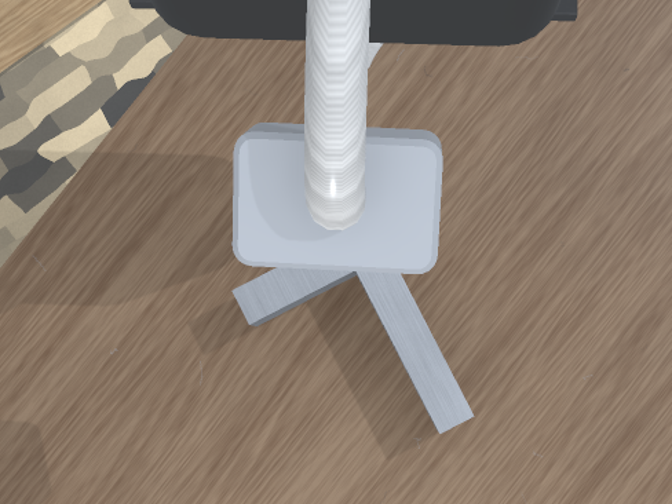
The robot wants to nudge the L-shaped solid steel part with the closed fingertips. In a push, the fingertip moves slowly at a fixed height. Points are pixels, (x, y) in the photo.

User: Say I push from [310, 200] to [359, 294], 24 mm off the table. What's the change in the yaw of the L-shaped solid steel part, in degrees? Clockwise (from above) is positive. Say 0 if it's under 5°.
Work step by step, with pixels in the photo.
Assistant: In the photo, it goes mostly down.
The center of mass is at [367, 311].
The push's line passes through the center of mass.
Pushing down, through the center of mass, slides it with almost no turn.
Answer: 0
